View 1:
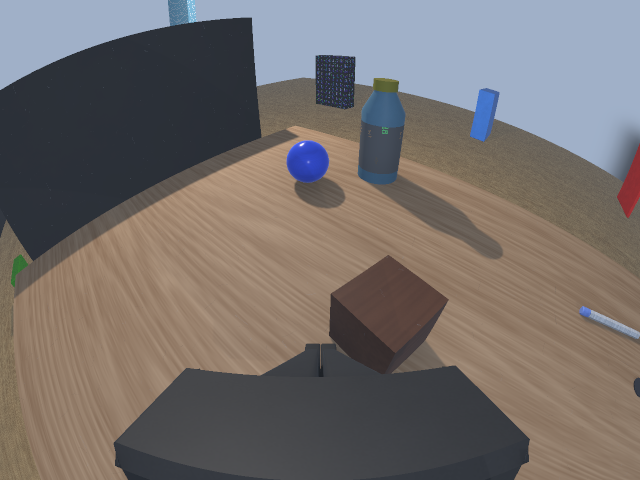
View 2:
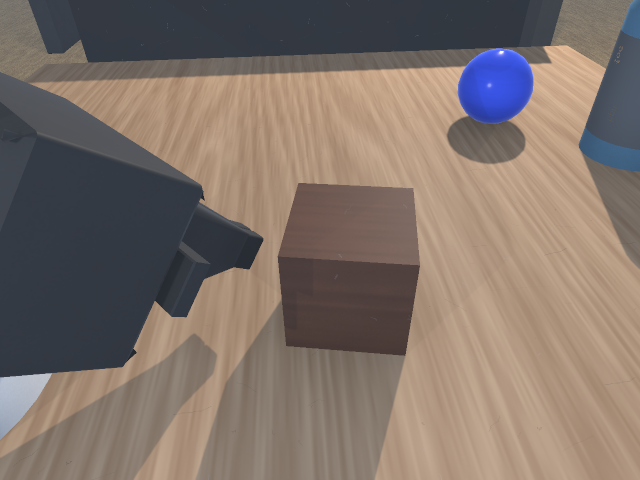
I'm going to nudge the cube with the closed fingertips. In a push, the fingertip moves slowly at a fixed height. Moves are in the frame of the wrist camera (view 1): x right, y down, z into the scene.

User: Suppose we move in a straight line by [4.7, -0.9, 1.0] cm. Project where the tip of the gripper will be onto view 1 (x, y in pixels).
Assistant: [397, 333]

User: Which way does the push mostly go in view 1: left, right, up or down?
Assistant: right

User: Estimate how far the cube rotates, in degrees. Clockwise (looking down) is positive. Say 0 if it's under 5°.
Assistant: -37

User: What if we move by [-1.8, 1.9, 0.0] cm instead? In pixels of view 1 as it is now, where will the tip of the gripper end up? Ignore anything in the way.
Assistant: [290, 383]

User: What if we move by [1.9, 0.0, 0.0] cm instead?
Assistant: [354, 354]
